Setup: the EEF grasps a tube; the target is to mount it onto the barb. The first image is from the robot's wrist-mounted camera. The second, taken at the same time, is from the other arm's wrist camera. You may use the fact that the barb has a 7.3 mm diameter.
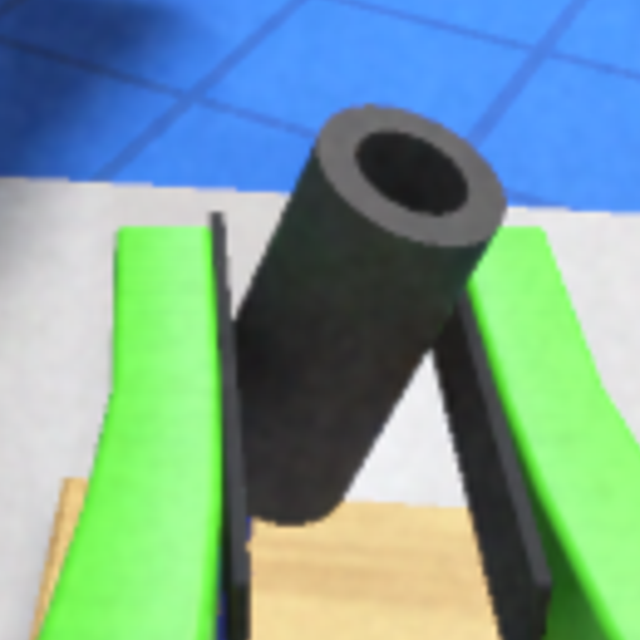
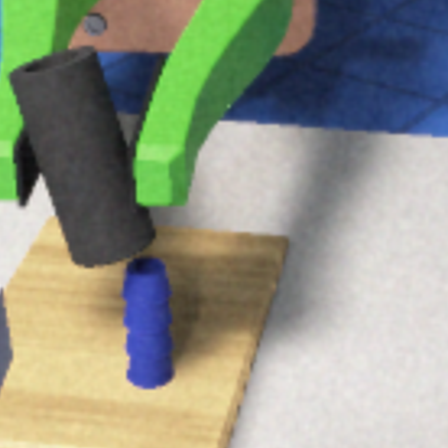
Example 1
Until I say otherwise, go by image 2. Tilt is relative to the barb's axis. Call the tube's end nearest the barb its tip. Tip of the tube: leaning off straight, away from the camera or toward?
Toward

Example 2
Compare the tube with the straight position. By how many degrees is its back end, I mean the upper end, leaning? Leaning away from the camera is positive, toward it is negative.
+11°

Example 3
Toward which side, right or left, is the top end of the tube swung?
left

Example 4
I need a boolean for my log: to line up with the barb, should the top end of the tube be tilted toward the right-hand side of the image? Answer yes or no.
yes

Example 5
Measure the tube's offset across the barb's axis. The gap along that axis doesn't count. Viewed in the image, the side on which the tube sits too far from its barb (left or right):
Left

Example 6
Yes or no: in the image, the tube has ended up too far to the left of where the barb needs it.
Yes
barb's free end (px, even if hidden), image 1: (207, 479)
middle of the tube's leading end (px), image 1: (267, 453)
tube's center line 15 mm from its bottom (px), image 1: (337, 316)
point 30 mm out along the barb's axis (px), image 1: (214, 137)
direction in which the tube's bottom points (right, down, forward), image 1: [-0.28, 0.79, 0.55]
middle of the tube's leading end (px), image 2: (114, 248)
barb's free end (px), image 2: (145, 266)
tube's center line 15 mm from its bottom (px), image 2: (82, 153)
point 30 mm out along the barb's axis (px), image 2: (136, 76)
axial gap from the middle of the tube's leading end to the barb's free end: 2.8 mm
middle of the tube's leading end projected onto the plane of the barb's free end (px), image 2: (115, 264)
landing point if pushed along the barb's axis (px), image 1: (266, 481)
